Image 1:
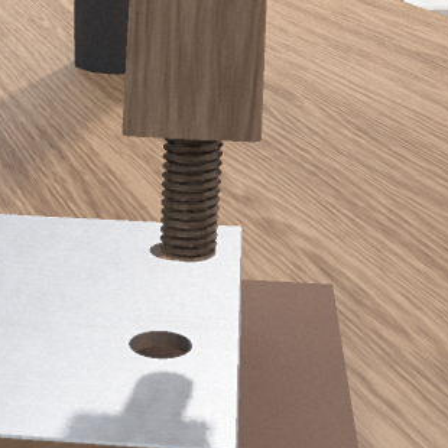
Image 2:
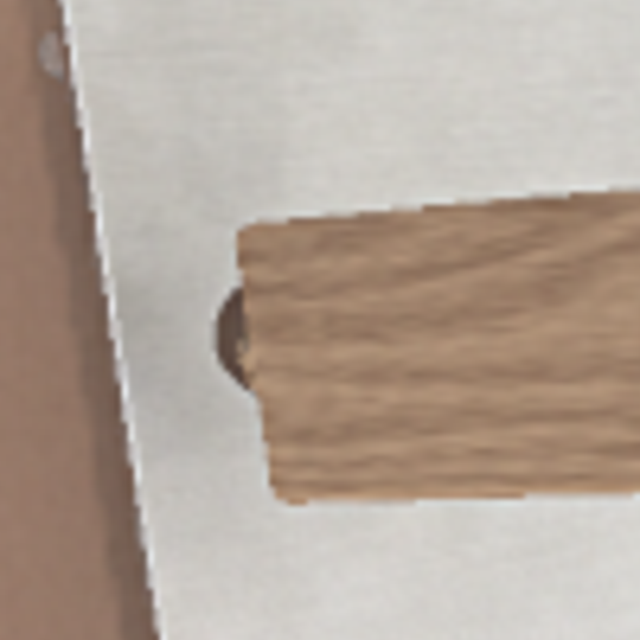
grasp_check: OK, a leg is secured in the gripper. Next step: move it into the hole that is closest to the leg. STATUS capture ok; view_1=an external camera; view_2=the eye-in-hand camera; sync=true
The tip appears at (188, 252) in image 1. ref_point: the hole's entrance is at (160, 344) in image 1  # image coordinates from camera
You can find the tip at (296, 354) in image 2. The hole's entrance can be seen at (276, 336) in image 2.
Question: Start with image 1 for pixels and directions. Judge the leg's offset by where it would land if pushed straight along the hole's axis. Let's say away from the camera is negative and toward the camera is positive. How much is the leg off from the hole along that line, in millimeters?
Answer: -1 mm
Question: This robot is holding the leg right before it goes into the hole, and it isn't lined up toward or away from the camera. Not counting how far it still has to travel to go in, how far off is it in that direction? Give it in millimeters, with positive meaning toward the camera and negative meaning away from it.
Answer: -1 mm
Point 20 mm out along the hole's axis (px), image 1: (164, 238)
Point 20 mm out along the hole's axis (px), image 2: (352, 330)
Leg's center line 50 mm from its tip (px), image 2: (532, 340)
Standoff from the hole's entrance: 17 mm
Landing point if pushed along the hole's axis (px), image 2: (234, 357)
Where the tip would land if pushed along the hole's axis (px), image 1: (183, 342)
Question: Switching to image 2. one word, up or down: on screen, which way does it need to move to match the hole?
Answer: up
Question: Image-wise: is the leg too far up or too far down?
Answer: Too far down
